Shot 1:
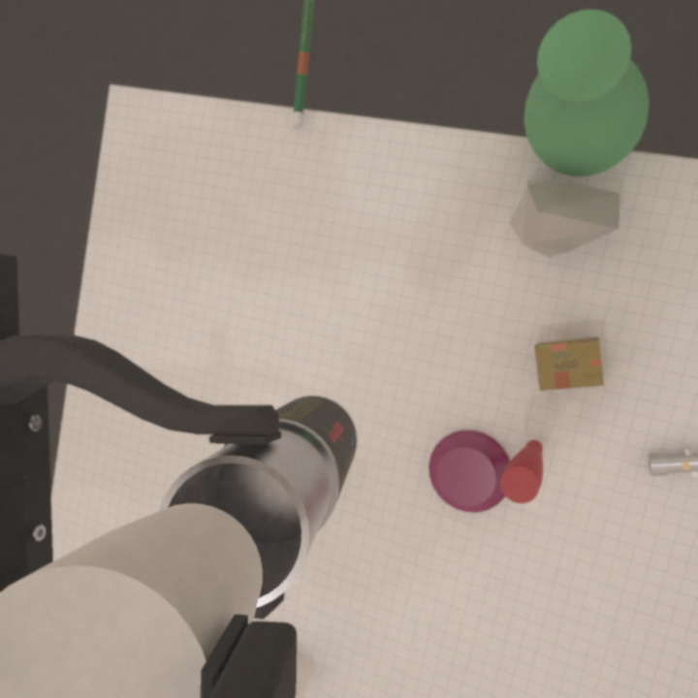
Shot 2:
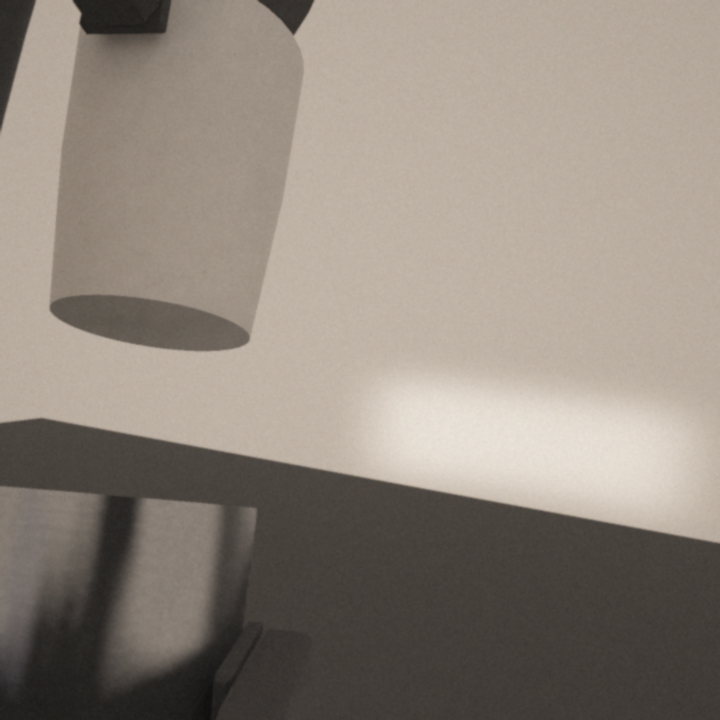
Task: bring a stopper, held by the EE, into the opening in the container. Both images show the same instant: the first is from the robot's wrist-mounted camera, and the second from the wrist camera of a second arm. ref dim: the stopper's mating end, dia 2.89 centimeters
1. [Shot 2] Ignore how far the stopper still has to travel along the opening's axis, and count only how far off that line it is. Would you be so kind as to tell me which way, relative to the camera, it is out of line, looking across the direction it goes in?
Toward the camera

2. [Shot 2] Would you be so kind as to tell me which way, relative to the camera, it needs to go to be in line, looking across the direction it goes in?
Away from the camera

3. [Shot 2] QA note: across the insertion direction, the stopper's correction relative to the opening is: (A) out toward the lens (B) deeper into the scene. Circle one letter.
B
